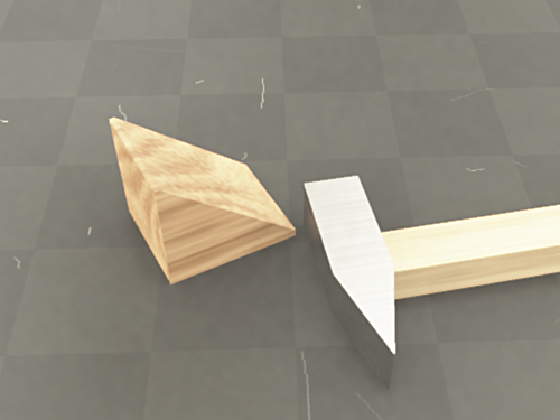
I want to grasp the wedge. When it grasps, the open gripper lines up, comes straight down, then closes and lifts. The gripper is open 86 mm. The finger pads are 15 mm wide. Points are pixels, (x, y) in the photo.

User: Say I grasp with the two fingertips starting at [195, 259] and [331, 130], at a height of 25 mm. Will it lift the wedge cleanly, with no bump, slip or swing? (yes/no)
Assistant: no
